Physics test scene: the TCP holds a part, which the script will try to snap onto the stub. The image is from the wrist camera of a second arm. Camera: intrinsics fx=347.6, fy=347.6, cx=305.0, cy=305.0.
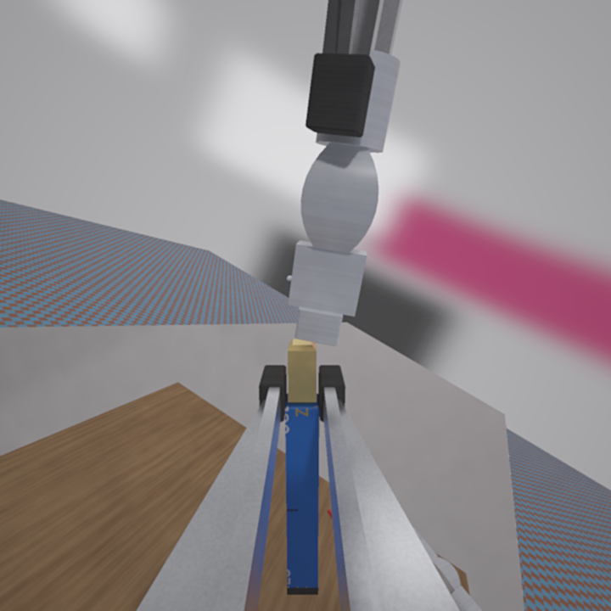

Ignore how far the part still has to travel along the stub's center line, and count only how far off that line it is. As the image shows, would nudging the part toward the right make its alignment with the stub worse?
Yes
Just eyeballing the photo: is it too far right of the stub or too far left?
It's too far right.
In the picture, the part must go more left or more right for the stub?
More left
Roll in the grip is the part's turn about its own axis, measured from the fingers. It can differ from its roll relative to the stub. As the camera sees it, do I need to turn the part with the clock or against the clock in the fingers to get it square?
with
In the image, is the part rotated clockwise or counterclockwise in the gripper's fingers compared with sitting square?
counterclockwise
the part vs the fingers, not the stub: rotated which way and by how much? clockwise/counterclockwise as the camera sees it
counterclockwise, 13°
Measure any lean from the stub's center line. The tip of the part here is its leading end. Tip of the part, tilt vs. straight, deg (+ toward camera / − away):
-8°
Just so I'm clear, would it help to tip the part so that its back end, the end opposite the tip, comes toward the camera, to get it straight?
No
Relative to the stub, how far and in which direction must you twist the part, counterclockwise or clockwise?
Twist it 7° counterclockwise.
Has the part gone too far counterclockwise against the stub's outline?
No
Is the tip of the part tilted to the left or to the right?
The tip is tilted to the left.
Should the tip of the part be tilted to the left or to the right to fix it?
The tip should be tilted to the right.
